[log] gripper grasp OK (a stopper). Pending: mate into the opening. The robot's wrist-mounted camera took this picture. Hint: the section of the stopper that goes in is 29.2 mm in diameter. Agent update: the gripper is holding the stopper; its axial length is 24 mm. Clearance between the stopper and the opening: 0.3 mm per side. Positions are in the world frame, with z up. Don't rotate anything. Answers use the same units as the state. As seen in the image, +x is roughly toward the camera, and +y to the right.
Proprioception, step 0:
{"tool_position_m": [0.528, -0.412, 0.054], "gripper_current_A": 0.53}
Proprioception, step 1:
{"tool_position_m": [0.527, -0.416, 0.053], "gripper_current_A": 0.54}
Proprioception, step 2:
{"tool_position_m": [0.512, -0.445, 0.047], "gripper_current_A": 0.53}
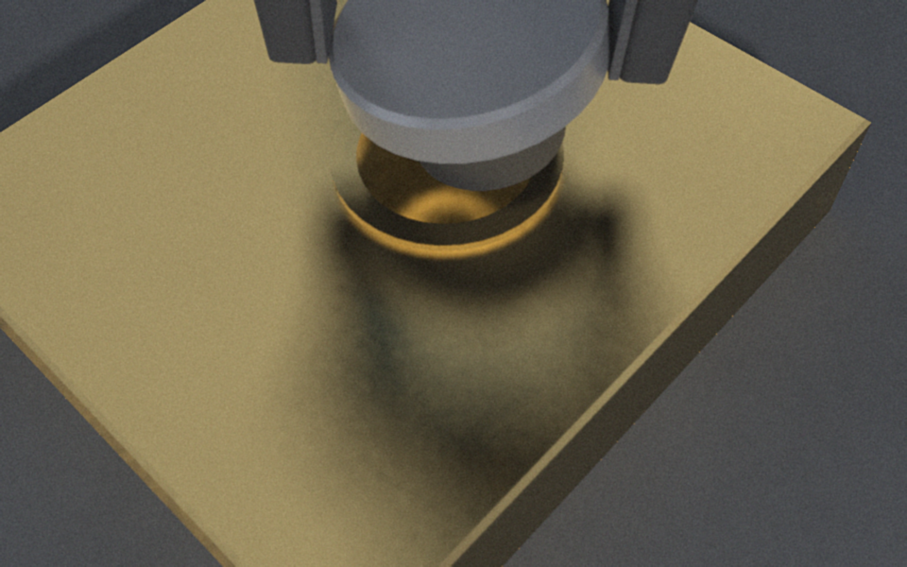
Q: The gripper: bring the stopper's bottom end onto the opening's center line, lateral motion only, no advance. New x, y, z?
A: [0.515, -0.452, 0.047]
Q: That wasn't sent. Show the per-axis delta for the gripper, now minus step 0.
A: [-0.016, -0.033, -0.007]
